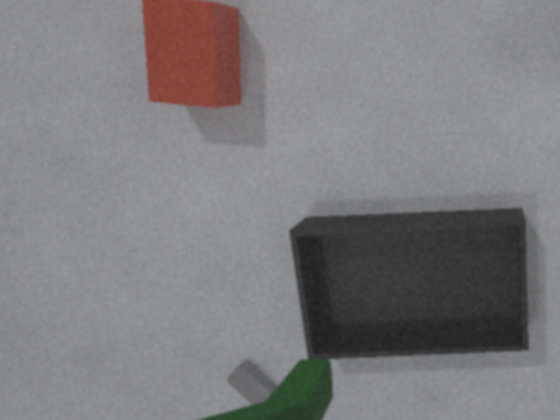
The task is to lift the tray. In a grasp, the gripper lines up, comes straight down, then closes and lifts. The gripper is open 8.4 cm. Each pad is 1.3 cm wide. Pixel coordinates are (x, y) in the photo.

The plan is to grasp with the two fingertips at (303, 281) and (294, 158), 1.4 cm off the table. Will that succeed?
No.
